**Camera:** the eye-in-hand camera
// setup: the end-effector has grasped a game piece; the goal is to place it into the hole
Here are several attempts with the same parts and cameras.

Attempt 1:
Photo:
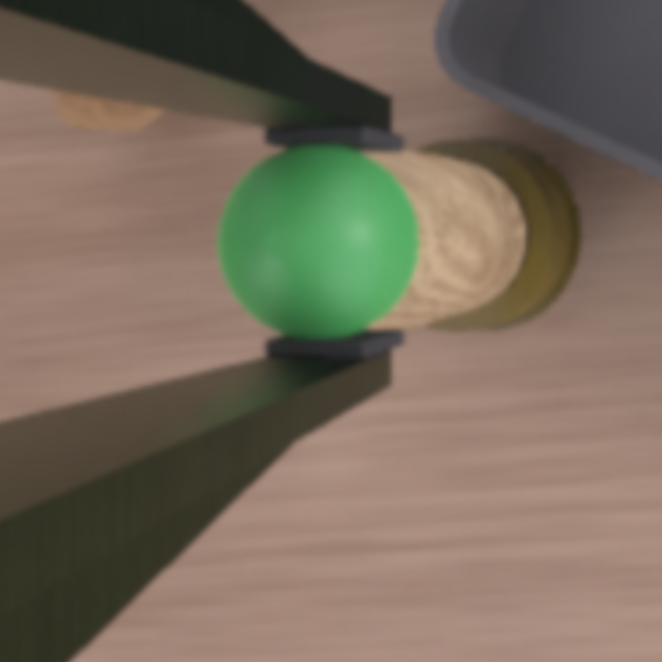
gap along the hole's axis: 2.5 mm

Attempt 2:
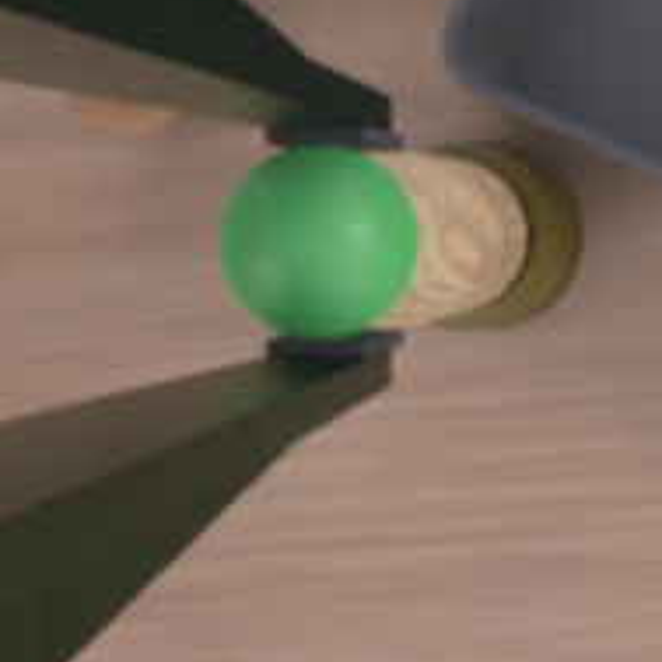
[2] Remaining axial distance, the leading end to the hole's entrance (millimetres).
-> Hard to tell from this far: about 1 to 22 mm. A closer look would help.

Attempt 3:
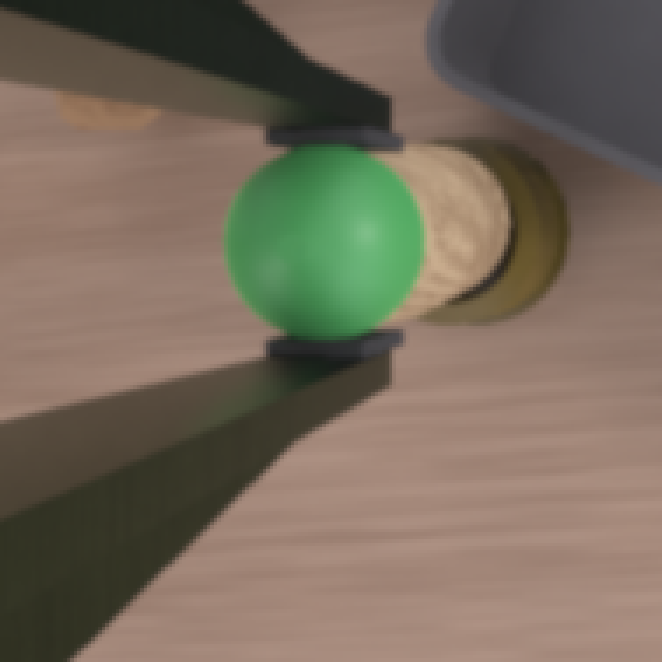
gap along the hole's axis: 7.8 mm

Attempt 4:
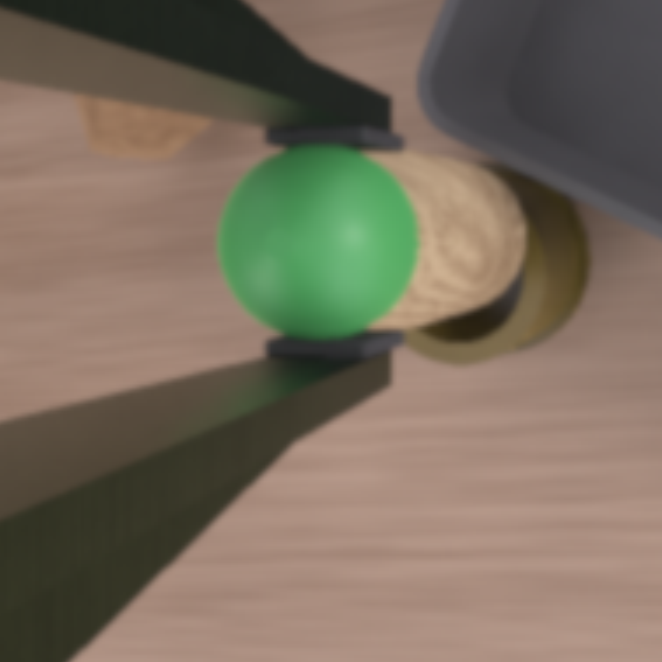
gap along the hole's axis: 3.9 mm

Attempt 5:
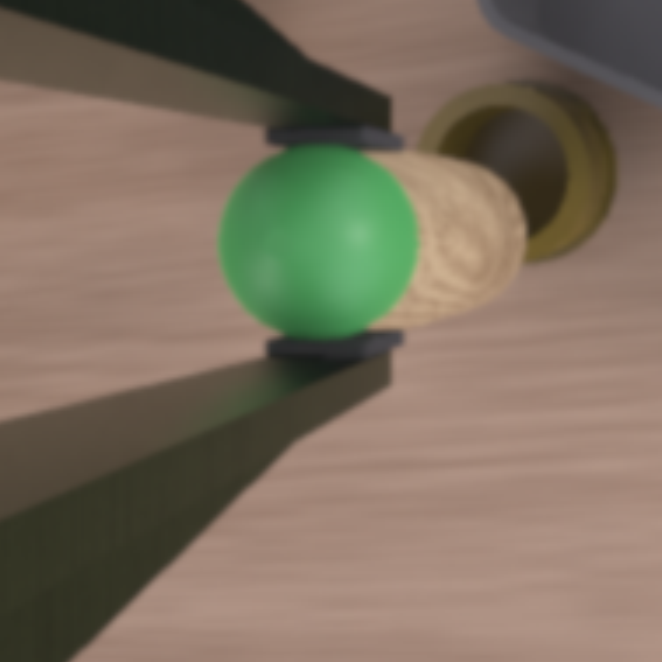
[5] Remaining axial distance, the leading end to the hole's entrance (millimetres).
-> Hard to tell from this far: about 10 to 32 mm. A closer look would help.

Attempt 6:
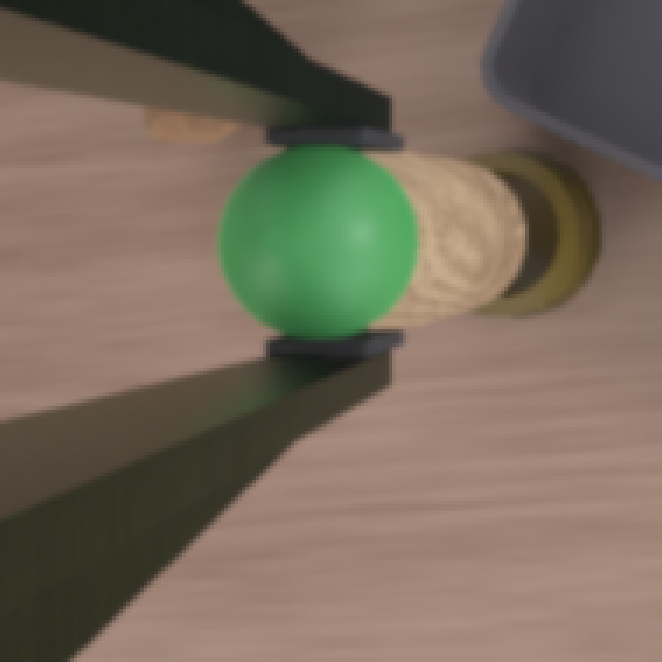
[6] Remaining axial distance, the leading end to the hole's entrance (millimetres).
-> Hard to tell when looking along the axis: about 29 to 52 mm. A side view would settle it.

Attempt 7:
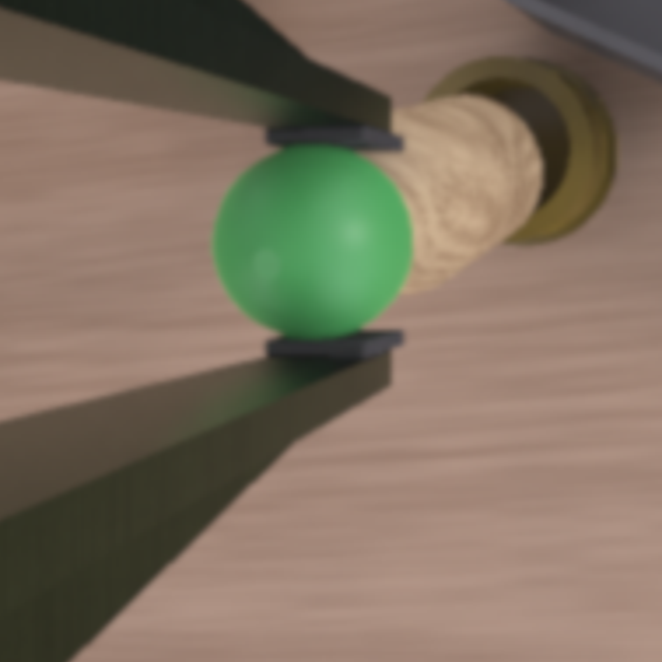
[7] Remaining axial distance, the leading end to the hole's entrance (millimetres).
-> Hard to tell when looking along the axis: about 6 to 28 mm. A side view would settle it.

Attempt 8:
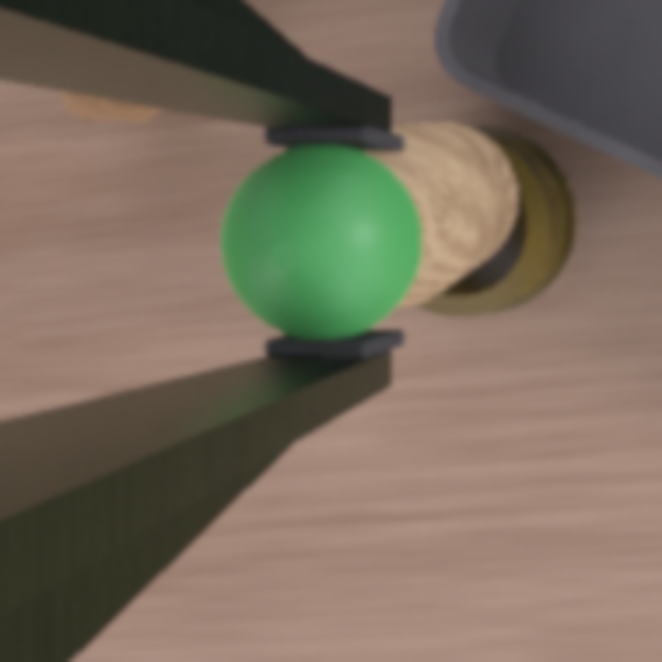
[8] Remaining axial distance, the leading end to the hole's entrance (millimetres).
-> Hard to tell when looking along the axis: about 5 to 27 mm. A side view would settle it.
